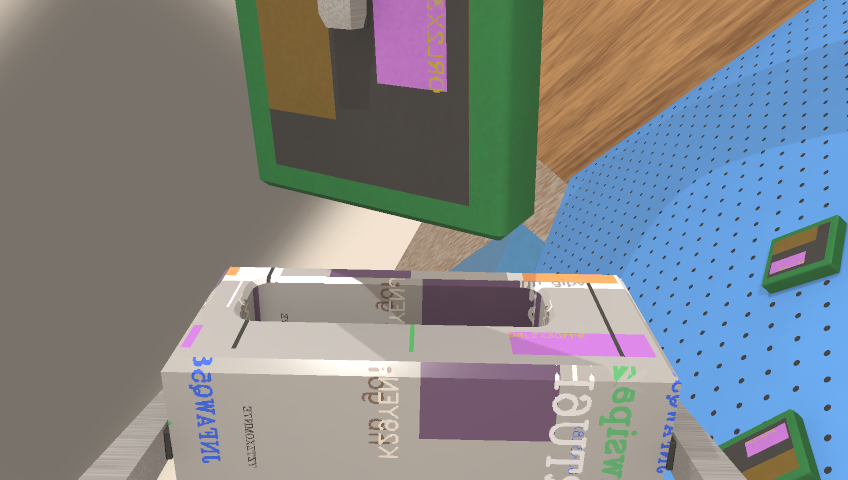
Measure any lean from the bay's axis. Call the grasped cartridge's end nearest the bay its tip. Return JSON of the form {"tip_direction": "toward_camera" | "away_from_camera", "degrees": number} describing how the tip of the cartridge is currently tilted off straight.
{"tip_direction": "away_from_camera", "degrees": 3}

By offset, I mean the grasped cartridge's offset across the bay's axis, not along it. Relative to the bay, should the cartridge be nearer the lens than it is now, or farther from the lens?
Farther

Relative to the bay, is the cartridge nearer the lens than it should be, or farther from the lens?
Nearer

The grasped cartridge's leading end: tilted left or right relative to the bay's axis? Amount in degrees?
Right, 3 deg

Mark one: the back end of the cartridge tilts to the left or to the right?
left

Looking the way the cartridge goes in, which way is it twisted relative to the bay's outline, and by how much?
Clockwise, 33°

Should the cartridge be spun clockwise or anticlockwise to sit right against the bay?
anticlockwise
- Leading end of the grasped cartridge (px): [387, 200]
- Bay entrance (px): [395, 299]
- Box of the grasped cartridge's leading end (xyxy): [267, 169, 526, 241]
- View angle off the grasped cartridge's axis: 68 deg
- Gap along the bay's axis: 18.8 mm
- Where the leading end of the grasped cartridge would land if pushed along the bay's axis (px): [387, 302]
